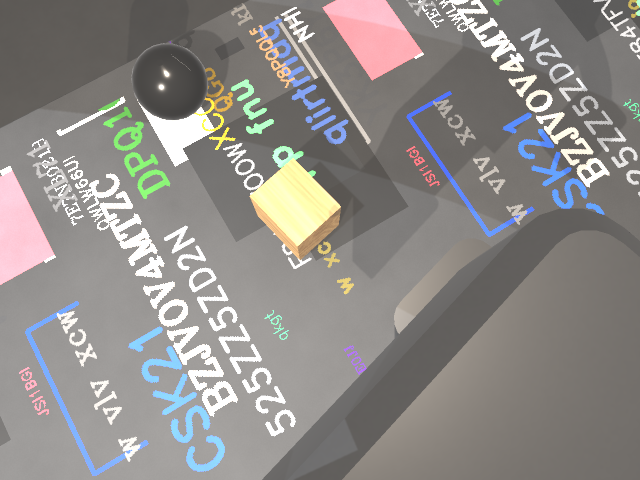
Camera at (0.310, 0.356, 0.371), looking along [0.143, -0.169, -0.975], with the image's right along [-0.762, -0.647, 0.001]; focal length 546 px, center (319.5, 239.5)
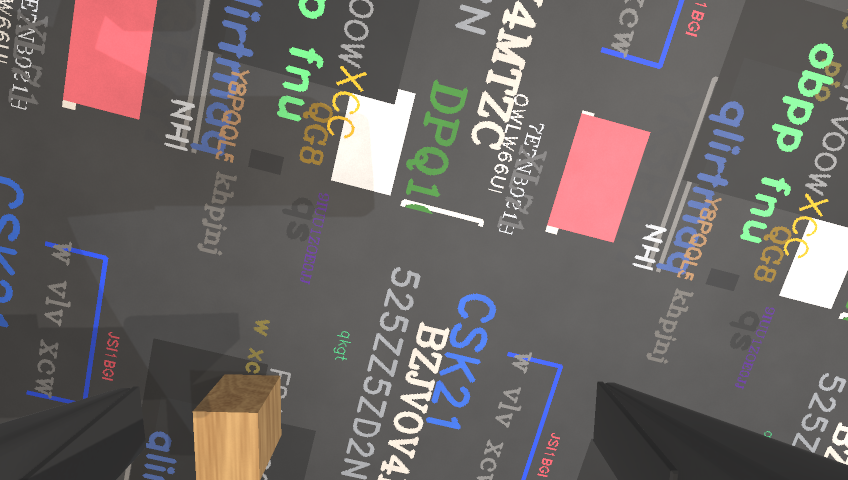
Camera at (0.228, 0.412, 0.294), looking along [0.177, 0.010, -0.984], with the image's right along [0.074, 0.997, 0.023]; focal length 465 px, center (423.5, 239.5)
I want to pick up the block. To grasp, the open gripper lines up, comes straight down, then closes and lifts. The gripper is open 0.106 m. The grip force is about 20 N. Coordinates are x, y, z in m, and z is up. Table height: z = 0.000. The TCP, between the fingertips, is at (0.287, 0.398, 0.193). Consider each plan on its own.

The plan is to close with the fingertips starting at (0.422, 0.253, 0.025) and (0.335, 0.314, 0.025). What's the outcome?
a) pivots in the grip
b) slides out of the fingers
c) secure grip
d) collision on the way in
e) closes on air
c

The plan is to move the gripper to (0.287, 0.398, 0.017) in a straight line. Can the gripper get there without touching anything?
Yes.

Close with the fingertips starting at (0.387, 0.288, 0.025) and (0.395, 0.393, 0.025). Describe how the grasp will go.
A finger hits the block on the way in.

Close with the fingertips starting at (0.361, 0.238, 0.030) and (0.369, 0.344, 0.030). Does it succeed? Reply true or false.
true

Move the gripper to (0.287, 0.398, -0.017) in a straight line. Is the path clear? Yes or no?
No

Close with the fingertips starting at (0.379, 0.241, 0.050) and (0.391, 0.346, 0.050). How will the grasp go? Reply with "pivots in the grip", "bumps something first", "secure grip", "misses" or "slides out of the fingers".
misses

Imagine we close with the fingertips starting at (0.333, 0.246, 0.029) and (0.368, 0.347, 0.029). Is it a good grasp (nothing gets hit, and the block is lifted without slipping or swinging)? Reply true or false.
false

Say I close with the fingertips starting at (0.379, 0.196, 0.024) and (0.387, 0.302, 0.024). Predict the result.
A finger hits the block on the way in.
